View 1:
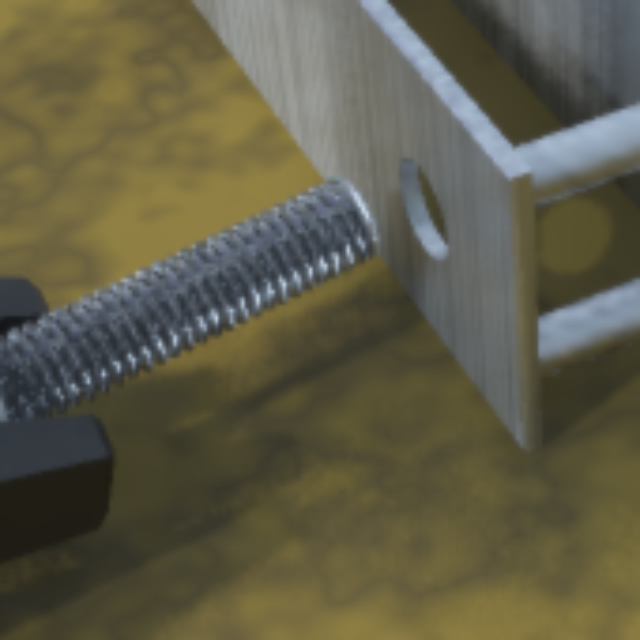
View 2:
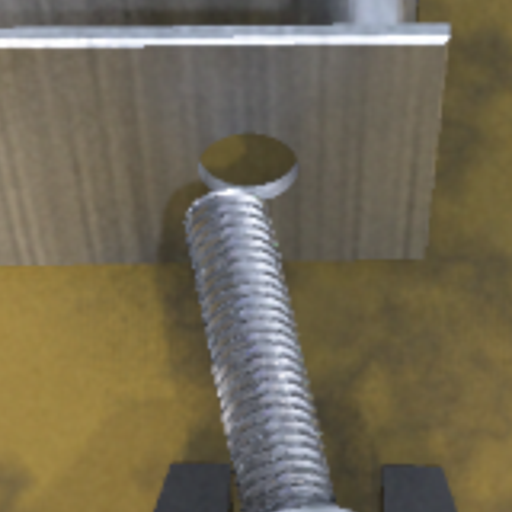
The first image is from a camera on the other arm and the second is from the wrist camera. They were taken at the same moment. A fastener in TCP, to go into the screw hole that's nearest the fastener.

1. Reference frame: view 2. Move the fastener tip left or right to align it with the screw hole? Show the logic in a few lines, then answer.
Tip at [226, 215], screw hole at [248, 168]
Gap along the axis ≈ 5.4 mm
Pushed straight in, it lands at [225, 170]
Its miss has a component of 23.0 px left
Scale that way ≈ 10.85 px/mm
Offset = 23.0 / 10.85 = 2.1 mm
Final answer: Right
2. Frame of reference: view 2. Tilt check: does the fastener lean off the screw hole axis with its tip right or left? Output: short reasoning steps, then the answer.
Tip at [226, 215]
30 mm back along its center line: [286, 496]
If it were straight, that would be at [229, 502]
The difference has a component of 56.7 px right
At about 12.17 px/mm, that's 56.7 / 12.17 = 4.7 mm
Its tail end leans asin(4.7 / 30) = 9° that way, so its tip points left
Final answer: Left
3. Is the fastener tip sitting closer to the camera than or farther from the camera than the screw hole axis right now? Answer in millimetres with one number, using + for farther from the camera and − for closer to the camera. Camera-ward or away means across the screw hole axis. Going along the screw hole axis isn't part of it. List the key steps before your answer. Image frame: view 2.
View 2: tip at [226, 215], screw hole at [248, 168]
View 1: tip at [355, 217], screw hole at [423, 208]
Let g be the gap along the axis, d the offset away from view 2's camera, and s the offset to the right in view 2
s ≈ -2.1 mm
In view 2 it looks 4.2 mm out along the axis: 0.75 g + 0.66 d + 0.01 s = 4.2
In view 1 it looks -1.3 mm across the axis (down is positive): 0.72 d + 0.69 s = -1.3
Solving: g = 5.4 mm, d = 0.2 mm
Final answer: +0.2
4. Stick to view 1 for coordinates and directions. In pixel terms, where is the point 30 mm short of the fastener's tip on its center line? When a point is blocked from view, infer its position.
[37, 372]
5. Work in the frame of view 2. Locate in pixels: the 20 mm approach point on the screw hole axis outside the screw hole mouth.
[252, 346]
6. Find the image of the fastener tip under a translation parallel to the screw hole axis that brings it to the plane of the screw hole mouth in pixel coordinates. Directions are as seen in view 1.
[412, 197]
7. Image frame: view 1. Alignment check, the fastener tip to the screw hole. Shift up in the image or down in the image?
Down
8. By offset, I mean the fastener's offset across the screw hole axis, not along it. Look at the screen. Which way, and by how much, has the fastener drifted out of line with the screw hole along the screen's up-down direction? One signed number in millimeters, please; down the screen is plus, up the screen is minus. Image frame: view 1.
-1.3 mm
